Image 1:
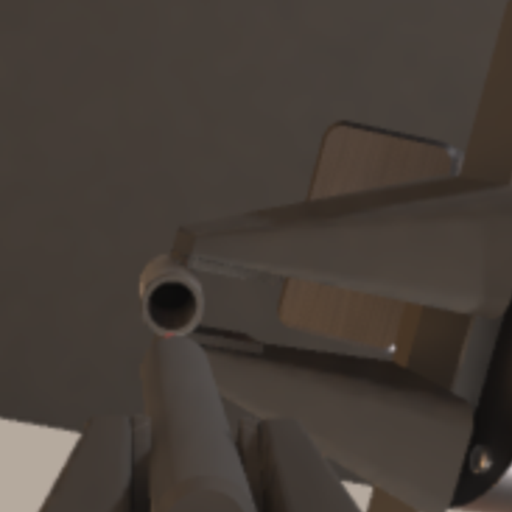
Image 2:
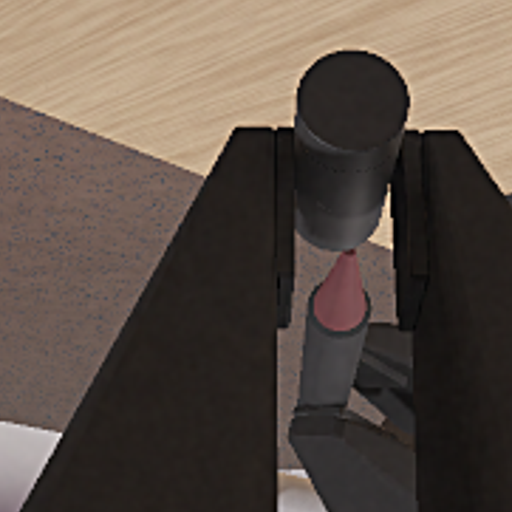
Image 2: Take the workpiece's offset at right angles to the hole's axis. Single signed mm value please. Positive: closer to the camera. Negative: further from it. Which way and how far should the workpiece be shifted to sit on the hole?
0.7
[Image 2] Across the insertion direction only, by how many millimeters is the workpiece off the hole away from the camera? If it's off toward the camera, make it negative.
+0.7 mm
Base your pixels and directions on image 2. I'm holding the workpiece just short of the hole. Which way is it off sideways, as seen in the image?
Right.
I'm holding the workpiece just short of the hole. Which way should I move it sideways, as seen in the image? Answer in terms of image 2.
Left.
